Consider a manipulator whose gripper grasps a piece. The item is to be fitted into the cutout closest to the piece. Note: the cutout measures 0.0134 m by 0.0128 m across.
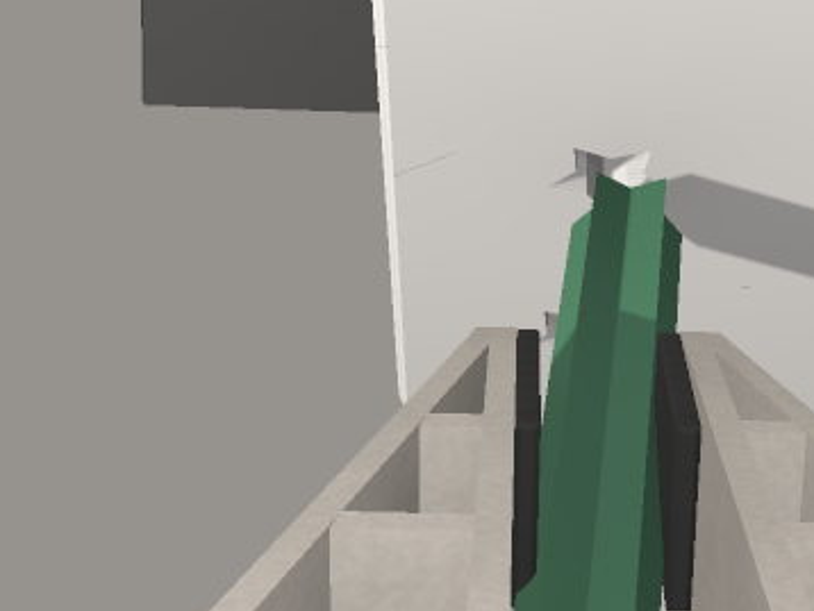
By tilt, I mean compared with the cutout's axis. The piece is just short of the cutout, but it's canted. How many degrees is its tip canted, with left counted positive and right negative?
-3.8°
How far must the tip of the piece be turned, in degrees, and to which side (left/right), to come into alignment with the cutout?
3.8 degrees, left
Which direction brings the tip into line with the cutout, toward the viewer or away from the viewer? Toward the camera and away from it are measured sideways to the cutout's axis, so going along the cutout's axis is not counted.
Toward
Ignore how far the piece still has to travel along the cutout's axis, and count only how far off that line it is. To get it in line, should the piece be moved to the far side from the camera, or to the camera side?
To the camera side, 1 mm.
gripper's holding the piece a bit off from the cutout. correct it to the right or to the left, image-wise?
to the left
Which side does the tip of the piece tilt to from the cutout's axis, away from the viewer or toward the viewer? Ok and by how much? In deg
Away, 25.2 degrees
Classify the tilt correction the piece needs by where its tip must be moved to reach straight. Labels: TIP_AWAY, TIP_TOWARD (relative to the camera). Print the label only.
TIP_TOWARD
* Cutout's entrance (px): (608, 178)
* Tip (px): (628, 214)
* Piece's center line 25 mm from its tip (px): (613, 352)
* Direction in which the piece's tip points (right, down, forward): [0.11, -0.57, 0.82]
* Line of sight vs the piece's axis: 33.0 degrees
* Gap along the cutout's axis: 4 mm
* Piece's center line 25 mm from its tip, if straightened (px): (630, 421)
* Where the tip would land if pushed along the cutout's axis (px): (627, 185)
